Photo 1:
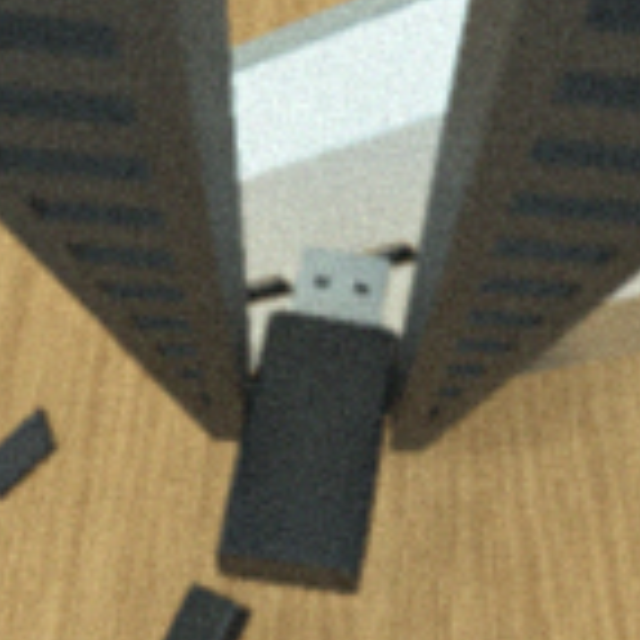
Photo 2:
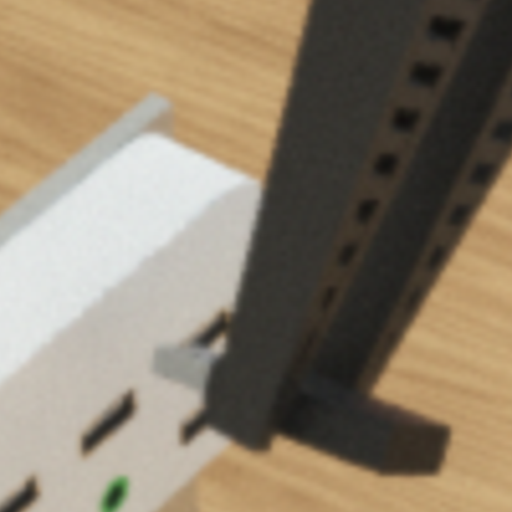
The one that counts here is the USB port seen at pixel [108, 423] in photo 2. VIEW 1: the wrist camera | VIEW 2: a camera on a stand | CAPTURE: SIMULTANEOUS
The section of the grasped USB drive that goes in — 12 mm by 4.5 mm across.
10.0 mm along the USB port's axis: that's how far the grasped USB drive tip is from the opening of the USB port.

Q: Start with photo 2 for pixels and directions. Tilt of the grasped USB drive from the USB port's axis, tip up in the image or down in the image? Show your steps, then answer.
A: Tip at (175, 358)
30 mm back along its center line: (331, 418)
If it were straight, that would be at (332, 438)
The difference has a component of 17.5 px up in the image
At about 6.75 px/mm, that's 17.5 / 6.75 = 2.6 mm
Its back end leans asin(2.6 / 30) = 5° that way, so its tip points down in the image
So: down
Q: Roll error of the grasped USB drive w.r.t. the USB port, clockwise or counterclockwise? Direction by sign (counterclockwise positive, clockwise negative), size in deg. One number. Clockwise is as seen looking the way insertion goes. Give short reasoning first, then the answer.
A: Across its tip, its midline runs from (171, 372) to (178, 344)
Matched to the USB port, that would run from (177, 370) to (173, 347)
So it's rolled about 37° clockwise
So: -37
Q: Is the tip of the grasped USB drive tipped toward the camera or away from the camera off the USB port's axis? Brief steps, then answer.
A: Tip at (175, 358)
30 mm back along its center line: (331, 418)
If it were straight, that would be at (332, 438)
The difference has a component of 8.6 px toward the camera
At about 3.0 px/mm, that's 8.6 / 3.0 = 2.9 mm
Its back end leans asin(2.9 / 30) = 6° that way, so its tip points away from the camera
So: away
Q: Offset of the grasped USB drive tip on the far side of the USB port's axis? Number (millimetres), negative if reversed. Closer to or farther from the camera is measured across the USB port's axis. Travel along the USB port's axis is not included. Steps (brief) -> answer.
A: Photo 2: tip at (175, 358), USB port at (108, 423)
Photo 1: tip at (347, 261), USB port at (378, 259)
Let g be the gap along the axis, d the offset away from photo 2's camera, and s the offset downward in photo 2
s ≈ -13.6 mm
In photo 2 it looks 4.5 mm out along the axis: 0.87 g + 0.49 d + 0.01 s = 4.5
In photo 1 it looks -4.2 mm across the axis (right is positive): 0.96 d - 0.28 s = -4.2
Solving: g = 10.0 mm, d = -8.3 mm
So: -8.3
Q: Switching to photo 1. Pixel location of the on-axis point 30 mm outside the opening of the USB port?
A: (363, 441)
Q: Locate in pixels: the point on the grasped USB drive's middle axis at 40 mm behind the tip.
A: (296, 530)
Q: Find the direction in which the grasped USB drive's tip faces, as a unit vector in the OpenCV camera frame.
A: [0.10, -0.85, 0.52]
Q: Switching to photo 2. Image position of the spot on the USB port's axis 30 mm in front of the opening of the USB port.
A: (260, 503)
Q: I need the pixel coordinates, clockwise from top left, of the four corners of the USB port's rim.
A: (81, 434), (132, 388), (134, 412), (83, 458)
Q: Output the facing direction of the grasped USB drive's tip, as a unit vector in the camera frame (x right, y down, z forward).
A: [-0.77, -0.28, 0.57]
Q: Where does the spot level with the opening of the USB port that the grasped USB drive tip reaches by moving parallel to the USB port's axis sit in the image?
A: (124, 333)
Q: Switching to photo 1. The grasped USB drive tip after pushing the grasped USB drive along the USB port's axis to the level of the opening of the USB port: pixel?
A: (352, 200)
